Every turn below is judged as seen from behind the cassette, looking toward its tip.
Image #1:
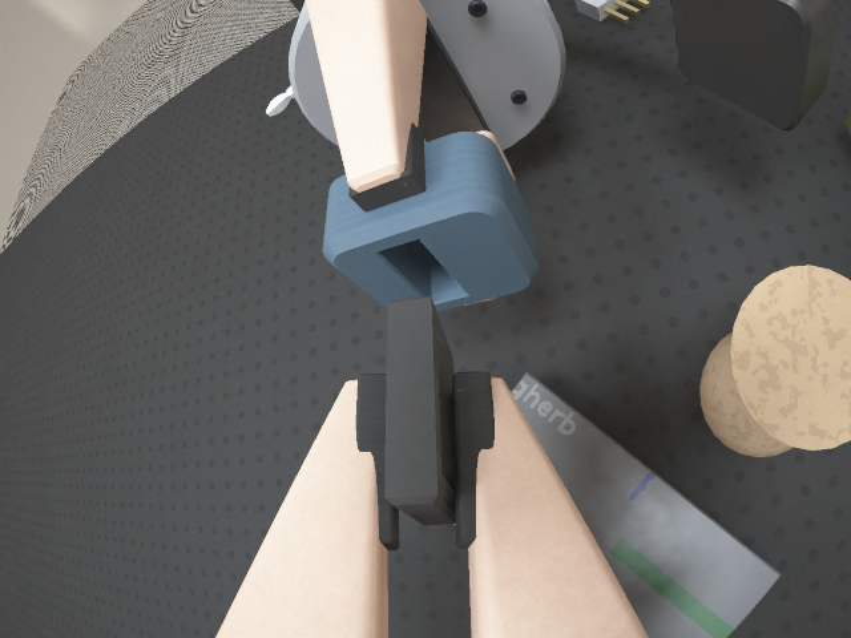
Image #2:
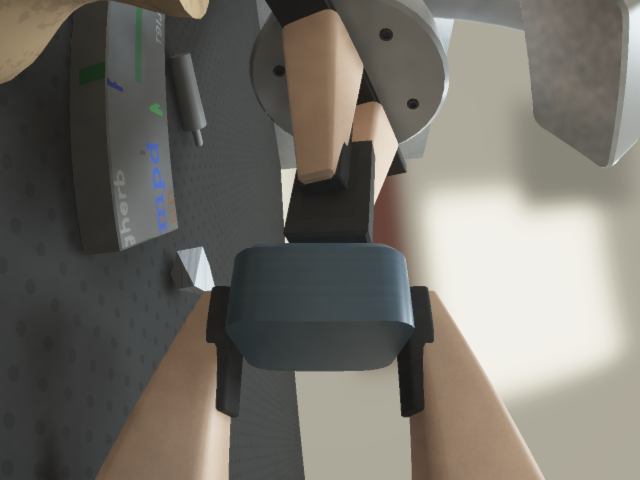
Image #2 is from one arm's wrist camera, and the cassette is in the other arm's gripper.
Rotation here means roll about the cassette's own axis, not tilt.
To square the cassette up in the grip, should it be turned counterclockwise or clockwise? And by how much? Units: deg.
clockwise, 12°

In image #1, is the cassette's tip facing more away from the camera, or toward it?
away
